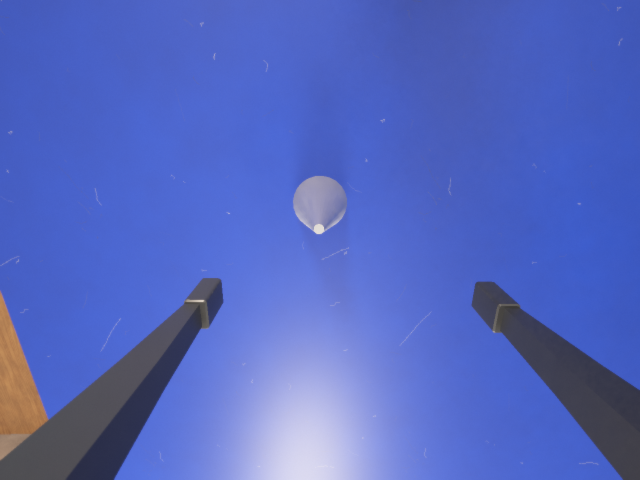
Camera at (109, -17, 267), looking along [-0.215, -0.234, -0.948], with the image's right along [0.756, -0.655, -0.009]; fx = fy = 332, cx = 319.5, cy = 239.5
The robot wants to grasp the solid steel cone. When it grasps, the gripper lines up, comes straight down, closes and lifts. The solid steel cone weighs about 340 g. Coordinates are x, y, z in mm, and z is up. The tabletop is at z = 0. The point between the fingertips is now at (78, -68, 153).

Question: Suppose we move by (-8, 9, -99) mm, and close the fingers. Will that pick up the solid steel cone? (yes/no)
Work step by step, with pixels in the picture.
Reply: Open fingertips: (247, 218) and (391, 220)
Their height above the table: 54 mm
Way in: clear.
The fingers overlap it by 20 mm from their tips.
Width at the pads: 15 mm
Once gripped, the pads press on it about 15° from head-on.
Weight: about 340 g
Center of mass: (319, 209), 1 mm horizontally from the middle of where it's gripped
The pads can hold that.
Answer: yes
